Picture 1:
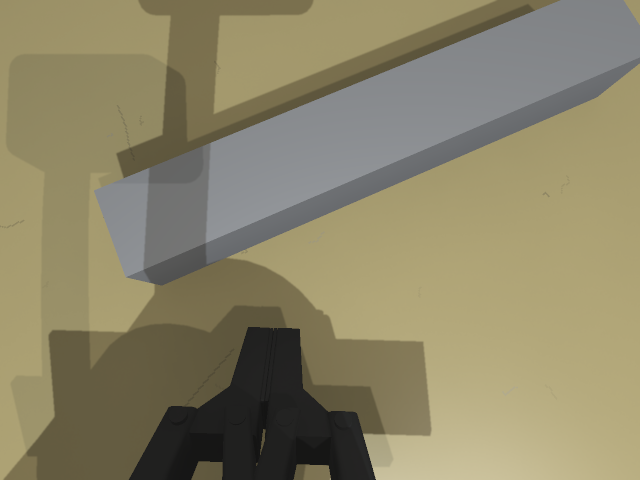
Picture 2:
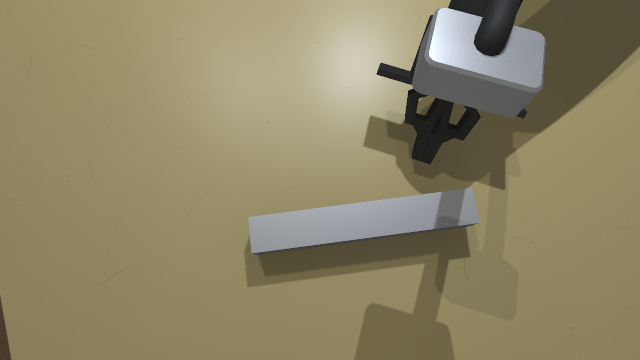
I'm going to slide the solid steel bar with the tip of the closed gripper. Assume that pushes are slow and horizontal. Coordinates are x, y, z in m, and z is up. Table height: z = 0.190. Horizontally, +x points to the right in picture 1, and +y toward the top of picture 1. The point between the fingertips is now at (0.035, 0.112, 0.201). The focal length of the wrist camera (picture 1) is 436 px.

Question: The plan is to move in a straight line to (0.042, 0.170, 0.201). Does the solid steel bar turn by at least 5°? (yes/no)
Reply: yes

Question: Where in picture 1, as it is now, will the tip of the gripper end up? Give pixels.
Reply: (297, 173)

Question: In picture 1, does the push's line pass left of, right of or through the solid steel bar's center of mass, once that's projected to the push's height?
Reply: Left of it

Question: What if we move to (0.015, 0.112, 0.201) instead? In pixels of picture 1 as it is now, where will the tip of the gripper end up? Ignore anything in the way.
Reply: (213, 343)
